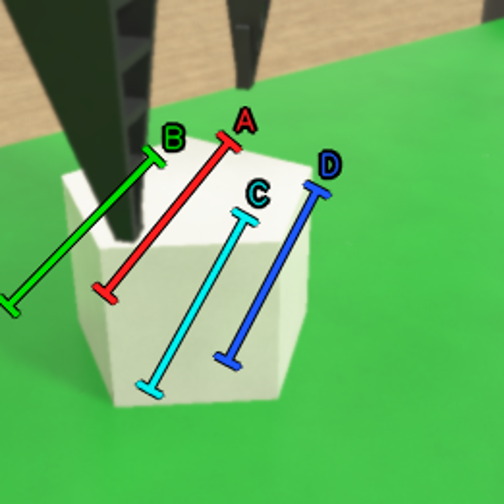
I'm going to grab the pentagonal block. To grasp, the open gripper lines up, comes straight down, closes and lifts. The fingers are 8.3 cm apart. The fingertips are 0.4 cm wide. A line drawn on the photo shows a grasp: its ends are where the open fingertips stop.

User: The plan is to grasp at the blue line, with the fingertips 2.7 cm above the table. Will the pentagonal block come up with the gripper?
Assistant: Yes
